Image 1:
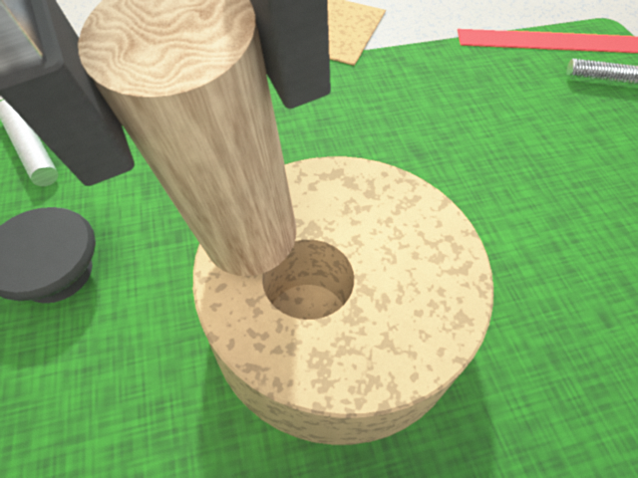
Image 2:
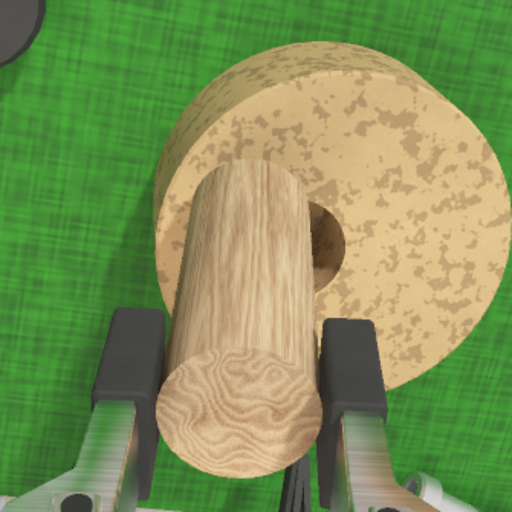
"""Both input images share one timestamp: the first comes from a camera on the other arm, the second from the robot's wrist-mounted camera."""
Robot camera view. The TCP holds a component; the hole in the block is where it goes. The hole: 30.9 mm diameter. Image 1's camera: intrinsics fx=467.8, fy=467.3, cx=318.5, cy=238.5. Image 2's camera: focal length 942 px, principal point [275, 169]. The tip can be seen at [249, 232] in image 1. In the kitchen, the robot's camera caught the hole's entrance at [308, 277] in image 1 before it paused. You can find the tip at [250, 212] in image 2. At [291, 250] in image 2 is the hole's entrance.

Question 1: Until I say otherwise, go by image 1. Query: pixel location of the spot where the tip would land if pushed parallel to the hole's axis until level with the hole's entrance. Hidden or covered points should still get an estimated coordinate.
[253, 252]
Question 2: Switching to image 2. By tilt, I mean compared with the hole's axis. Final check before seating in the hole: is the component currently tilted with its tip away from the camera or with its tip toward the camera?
It is tilted with its tip 3° toward the camera.
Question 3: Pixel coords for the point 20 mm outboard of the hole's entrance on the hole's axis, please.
[302, 282]
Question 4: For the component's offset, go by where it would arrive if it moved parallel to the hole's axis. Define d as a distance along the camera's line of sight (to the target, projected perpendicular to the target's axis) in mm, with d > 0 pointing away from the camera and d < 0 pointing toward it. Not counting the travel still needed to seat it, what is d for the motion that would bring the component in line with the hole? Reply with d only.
20.2
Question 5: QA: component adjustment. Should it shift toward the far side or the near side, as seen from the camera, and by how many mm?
Far side, 20.2 mm
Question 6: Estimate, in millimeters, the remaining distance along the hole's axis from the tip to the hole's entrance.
12.2 mm
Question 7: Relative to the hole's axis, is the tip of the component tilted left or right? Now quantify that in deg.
9° right
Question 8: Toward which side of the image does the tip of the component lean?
Right
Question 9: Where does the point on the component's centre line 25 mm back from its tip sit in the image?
[247, 262]
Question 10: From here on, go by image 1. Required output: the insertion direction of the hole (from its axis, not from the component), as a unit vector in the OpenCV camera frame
[-0.03, 0.57, 0.82]
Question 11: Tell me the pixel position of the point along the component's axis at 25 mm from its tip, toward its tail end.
[233, 191]
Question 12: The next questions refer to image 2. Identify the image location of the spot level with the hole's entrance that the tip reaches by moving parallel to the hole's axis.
[245, 195]
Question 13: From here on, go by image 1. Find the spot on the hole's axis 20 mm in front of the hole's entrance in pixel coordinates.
[308, 244]
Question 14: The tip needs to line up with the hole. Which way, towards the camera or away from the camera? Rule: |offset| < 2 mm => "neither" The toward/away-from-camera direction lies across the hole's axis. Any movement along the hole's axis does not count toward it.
Towards
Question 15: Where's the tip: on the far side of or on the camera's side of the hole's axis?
Far side
